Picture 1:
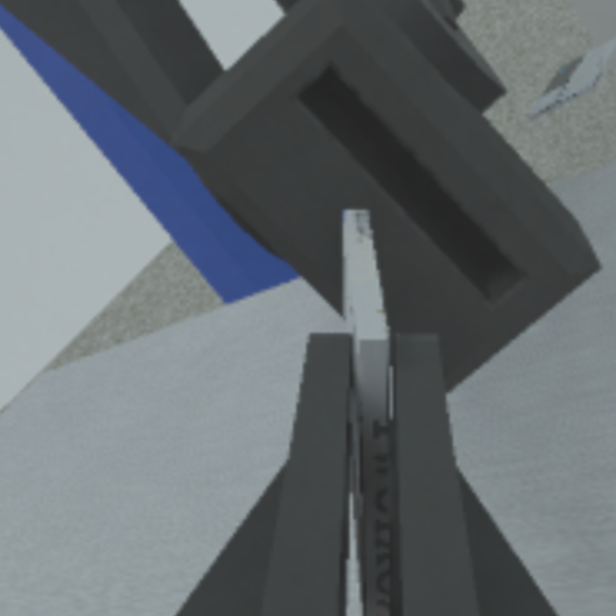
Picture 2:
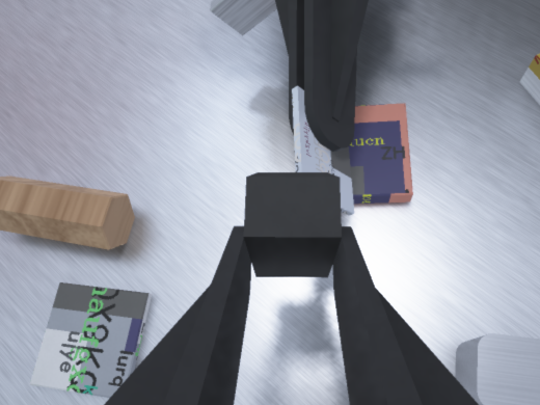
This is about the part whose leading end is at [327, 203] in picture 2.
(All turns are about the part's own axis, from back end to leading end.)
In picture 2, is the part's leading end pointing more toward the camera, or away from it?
Toward
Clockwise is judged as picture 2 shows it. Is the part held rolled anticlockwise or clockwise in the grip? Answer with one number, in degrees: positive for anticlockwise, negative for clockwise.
-2
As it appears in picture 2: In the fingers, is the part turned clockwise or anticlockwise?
Clockwise
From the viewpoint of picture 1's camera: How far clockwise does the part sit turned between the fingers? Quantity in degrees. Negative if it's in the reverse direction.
-2
